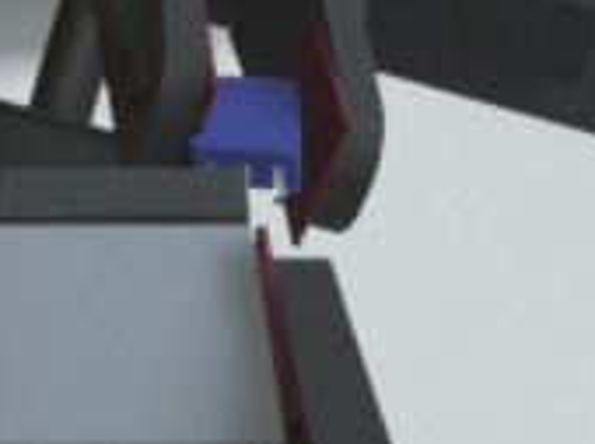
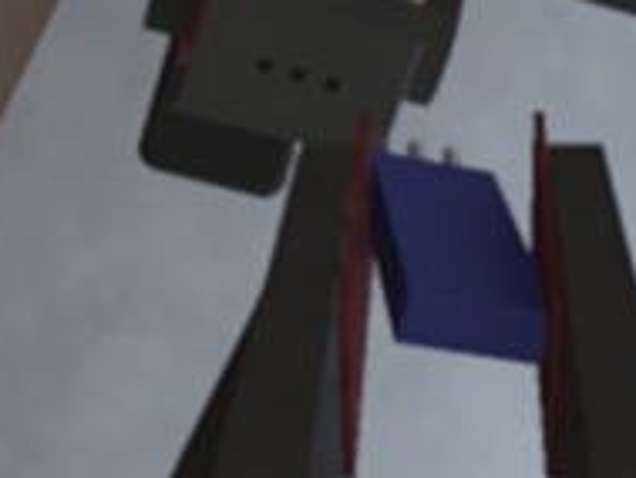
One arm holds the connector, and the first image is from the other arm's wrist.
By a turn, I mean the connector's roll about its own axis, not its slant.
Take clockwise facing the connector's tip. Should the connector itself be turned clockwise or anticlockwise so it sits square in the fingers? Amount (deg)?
15 deg clockwise
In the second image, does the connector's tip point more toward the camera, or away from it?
away
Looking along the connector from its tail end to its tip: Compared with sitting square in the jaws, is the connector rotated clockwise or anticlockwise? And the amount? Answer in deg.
15 deg clockwise
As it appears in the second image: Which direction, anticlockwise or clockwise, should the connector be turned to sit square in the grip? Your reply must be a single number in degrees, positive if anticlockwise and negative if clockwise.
15
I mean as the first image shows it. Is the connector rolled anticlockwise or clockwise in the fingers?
anticlockwise
